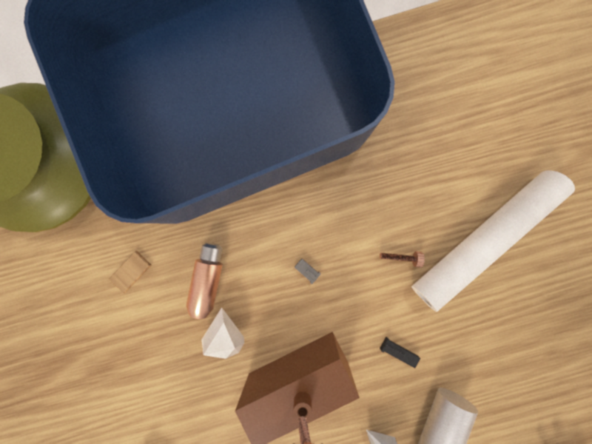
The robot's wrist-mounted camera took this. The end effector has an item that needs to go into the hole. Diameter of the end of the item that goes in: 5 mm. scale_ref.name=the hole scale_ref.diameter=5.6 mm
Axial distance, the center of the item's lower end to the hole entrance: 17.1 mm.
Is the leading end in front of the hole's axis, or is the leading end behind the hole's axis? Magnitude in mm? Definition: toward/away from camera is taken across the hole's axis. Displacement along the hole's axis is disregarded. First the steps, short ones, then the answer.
Leading end at (302, 421), hole at (302, 412)
Gap along the axis ≈ 17.1 mm
Pushed straight in, it lands at (302, 401)
Its miss has a component of 10.7 px toward the viewer
Scale that way ≈ 1.72 px/mm
Offset = 10.7 / 1.72 = 6.2 mm
=> in front, 6.2 mm
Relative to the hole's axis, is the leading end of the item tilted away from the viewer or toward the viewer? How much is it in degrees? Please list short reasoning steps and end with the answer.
Leading end at (302, 421)
10 mm back along its center line: (304, 433)
If it were straight, that would be at (302, 434)
The difference has a component of 1.6 px toward the viewer
At about 2.04 px/mm, that's 1.6 / 2.04 = 0.8 mm
Its rear end leans asin(0.8 / 10) = 5° that way, so its leading end points away from the viewer
=> away, 5 degrees
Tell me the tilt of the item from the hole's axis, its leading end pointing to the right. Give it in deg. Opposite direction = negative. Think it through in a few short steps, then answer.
Leading end at (302, 421)
10 mm back along its center line: (304, 433)
If it were straight, that would be at (302, 434)
The difference has a component of 1.8 px to the right
At about 2.03 px/mm, that's 1.8 / 2.03 = 0.9 mm
Its rear end leans asin(0.9 / 10) = 5° that way, so its leading end points to the left
=> -5
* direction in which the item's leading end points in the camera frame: [-0.06, 0.09, 0.99]
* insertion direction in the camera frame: [0.03, 0.01, 1.00]
